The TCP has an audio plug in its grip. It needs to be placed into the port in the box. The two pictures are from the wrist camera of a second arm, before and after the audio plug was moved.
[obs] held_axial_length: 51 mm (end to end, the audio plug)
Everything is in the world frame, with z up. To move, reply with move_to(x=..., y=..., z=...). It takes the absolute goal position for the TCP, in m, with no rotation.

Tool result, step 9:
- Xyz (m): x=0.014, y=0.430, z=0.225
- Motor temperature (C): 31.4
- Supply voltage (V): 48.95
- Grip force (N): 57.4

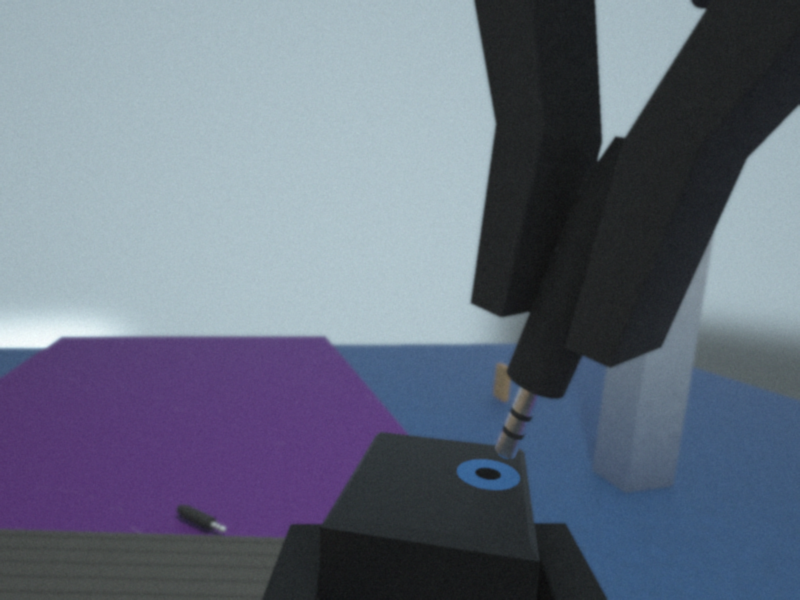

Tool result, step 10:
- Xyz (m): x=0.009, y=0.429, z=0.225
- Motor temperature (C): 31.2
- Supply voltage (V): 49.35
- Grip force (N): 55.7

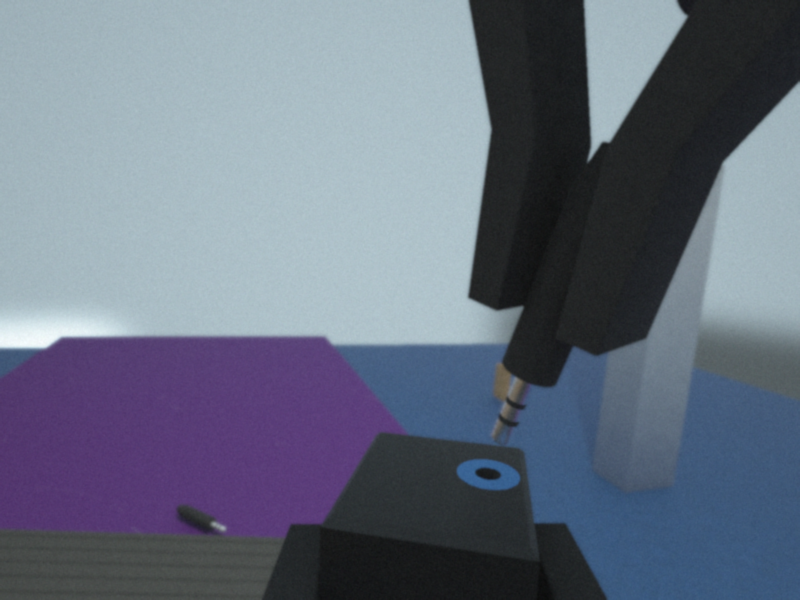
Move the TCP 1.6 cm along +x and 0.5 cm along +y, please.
move_to(x=0.025, y=0.434, z=0.225)
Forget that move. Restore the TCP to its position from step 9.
move_to(x=0.014, y=0.430, z=0.225)
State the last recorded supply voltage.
49.35 V
